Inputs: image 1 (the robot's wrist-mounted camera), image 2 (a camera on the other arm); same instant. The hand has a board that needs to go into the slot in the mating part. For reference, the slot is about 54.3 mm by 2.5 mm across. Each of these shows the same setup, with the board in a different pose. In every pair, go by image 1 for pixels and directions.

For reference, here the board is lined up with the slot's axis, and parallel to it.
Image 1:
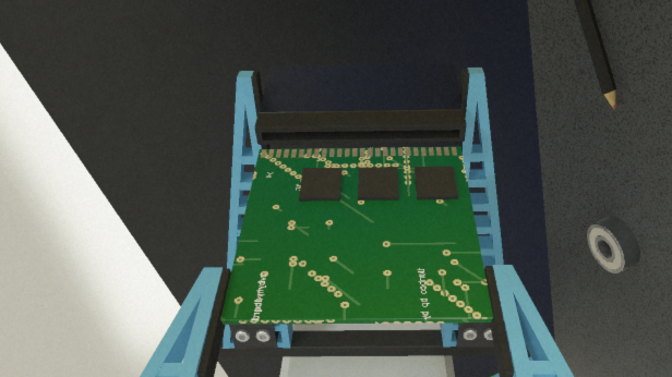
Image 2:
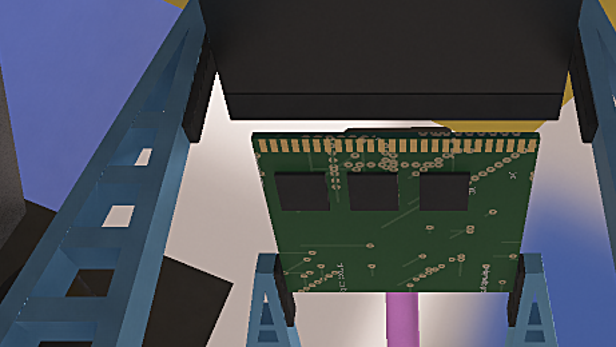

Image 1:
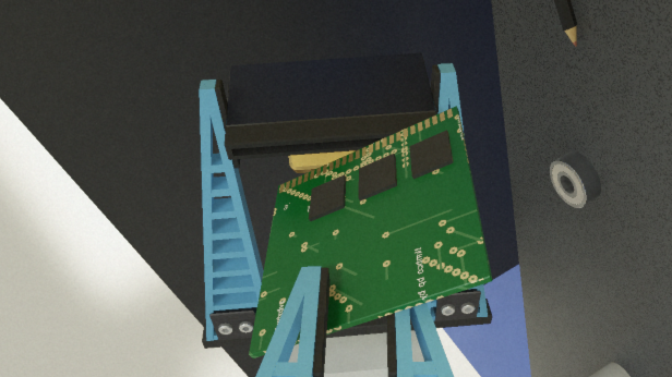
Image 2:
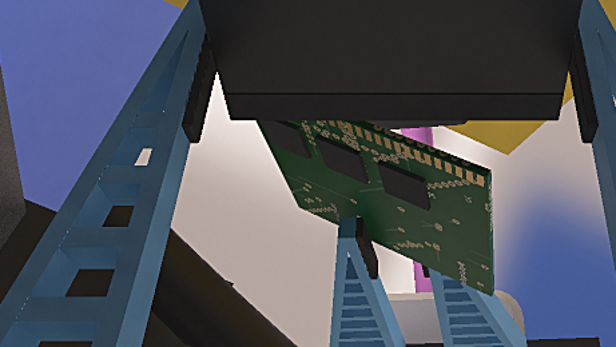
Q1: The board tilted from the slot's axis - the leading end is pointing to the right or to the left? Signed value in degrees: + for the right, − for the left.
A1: 5.0
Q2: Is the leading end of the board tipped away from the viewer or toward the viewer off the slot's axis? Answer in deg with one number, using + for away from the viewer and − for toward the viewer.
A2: 8.4
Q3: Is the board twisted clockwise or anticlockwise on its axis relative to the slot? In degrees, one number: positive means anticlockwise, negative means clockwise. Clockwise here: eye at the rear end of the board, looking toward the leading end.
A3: 27.1

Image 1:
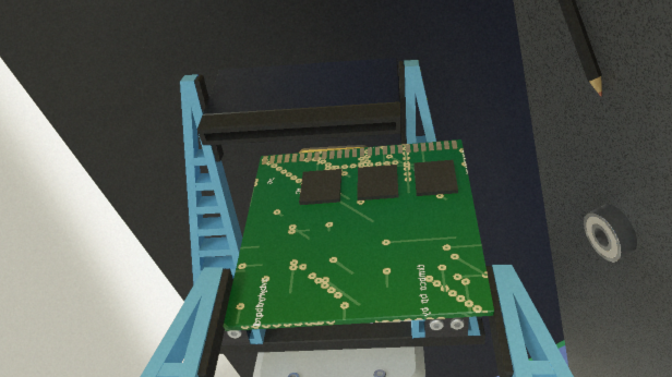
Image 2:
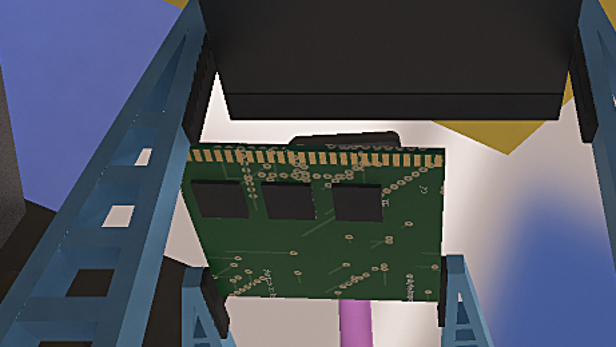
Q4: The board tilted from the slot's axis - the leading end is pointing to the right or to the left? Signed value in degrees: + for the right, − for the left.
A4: 0.0
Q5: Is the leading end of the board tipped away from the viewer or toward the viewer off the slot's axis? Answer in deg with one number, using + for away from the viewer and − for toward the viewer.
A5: 0.0
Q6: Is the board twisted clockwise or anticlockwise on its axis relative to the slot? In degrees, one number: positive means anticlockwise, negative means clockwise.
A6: 1.7

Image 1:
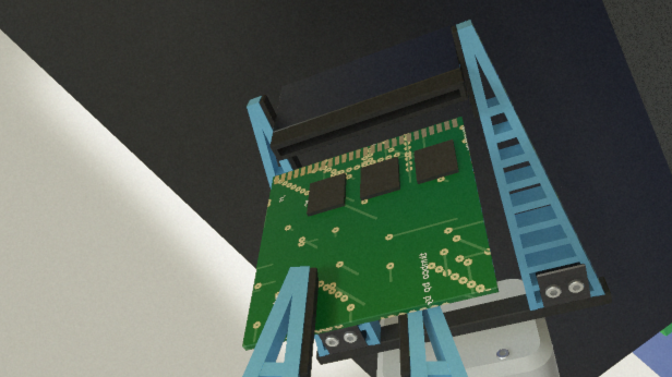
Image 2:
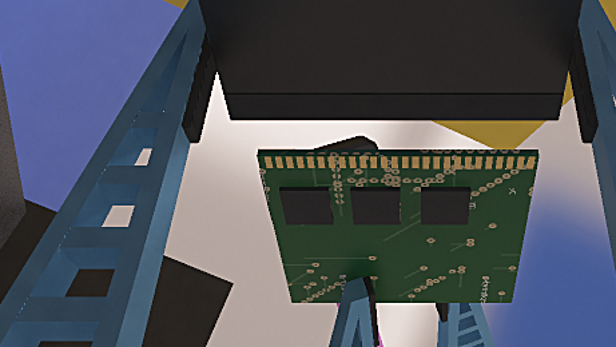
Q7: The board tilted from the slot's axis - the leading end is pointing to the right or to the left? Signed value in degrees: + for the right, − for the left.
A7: -0.1
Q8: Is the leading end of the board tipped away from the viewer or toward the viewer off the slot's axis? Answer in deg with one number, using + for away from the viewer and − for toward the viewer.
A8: 0.0
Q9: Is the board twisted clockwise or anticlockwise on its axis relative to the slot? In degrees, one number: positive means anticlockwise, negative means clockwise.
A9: 0.0

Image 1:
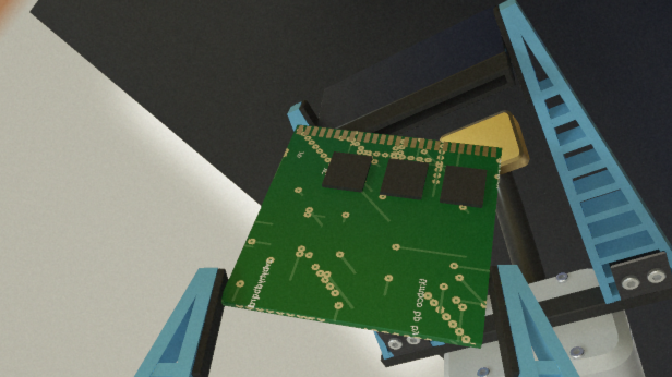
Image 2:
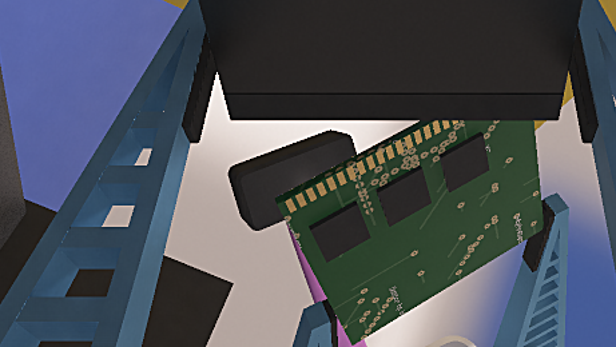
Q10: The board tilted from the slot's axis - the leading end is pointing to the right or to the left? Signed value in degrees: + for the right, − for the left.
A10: 8.8
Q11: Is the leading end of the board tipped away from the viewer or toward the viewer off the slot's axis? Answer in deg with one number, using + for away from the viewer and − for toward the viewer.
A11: -4.3
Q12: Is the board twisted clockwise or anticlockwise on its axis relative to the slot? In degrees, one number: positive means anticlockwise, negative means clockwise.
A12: -28.0
